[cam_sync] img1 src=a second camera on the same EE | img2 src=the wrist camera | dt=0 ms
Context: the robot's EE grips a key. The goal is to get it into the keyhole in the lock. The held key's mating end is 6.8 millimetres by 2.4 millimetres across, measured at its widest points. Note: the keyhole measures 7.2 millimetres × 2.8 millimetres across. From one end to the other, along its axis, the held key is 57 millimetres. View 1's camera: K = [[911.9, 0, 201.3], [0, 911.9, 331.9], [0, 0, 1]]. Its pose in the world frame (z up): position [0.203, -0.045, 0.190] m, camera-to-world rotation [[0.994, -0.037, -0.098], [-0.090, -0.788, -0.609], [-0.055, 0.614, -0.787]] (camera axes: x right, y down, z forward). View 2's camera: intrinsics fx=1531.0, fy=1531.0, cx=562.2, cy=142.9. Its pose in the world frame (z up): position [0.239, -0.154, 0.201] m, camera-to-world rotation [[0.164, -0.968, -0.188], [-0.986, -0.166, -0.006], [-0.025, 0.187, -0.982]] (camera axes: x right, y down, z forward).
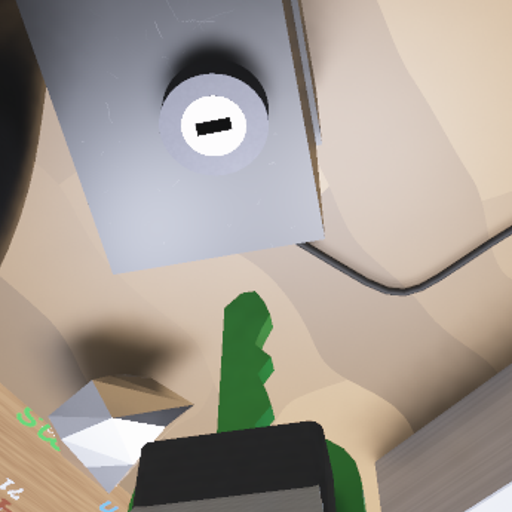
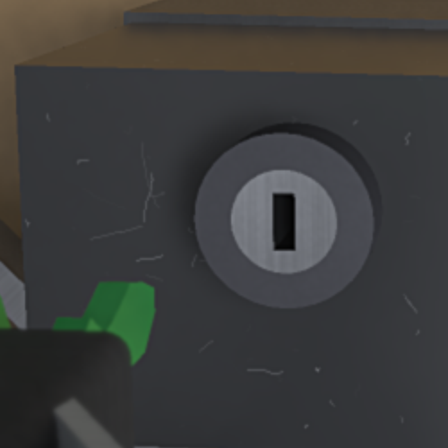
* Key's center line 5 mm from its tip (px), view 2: [120, 318]
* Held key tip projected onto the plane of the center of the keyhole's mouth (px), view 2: [287, 156]
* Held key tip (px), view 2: [139, 299]
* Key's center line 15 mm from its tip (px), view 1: [248, 364]
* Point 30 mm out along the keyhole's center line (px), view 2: [223, 291]
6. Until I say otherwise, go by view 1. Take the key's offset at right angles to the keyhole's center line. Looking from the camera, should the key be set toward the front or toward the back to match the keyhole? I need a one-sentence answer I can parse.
It should be set toward the back.
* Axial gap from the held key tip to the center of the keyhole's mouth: 60 mm
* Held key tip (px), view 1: [249, 298]
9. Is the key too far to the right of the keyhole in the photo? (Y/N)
Y
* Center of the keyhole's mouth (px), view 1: [213, 126]
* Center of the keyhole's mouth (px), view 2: [284, 221]
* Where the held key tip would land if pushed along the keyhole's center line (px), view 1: [254, 121]
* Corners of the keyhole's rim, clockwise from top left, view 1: [194, 123], [229, 116], [232, 129], [197, 136]
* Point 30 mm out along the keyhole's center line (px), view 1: [205, 202]
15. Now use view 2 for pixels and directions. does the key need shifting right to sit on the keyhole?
no
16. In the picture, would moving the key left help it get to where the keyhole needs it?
Yes
